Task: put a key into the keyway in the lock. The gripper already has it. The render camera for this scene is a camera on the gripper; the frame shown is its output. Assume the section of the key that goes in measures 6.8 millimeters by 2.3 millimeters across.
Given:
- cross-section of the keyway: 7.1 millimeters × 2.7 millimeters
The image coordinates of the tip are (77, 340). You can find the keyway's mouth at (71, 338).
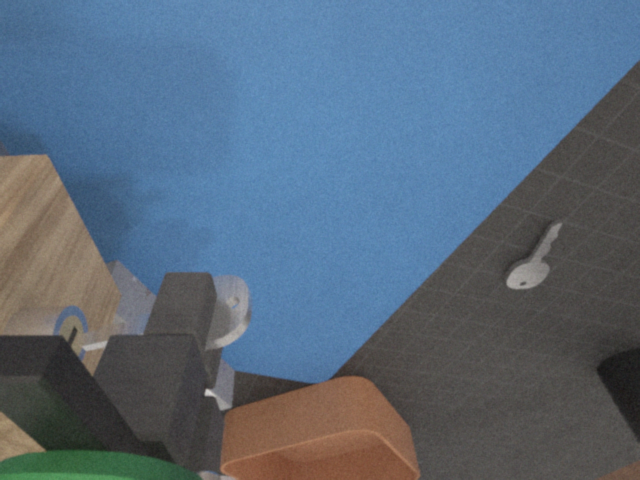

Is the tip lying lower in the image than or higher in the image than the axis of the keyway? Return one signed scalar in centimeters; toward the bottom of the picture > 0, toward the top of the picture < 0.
0.06
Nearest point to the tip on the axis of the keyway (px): (79, 338)
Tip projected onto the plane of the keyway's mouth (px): (69, 340)

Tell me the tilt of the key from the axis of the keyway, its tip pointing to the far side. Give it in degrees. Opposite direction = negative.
9

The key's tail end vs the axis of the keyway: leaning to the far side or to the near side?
Near side
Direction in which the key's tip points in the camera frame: [-0.97, 0.22, 0.08]

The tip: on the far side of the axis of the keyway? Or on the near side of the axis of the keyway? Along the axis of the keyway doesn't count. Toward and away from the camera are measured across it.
Near side
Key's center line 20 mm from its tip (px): (145, 325)
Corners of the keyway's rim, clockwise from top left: (74, 325), (77, 330), (69, 352), (64, 347)
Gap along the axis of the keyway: 0.22 cm
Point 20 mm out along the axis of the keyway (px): (144, 334)
